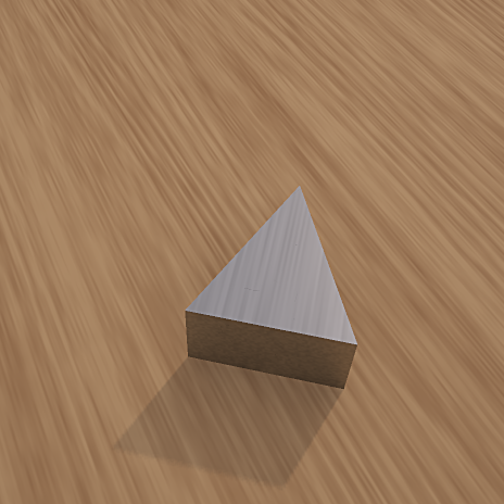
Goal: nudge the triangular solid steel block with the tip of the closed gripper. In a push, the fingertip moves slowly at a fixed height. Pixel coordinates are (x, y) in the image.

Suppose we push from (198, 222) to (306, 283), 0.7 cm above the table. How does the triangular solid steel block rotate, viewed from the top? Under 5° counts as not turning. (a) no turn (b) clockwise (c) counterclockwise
b
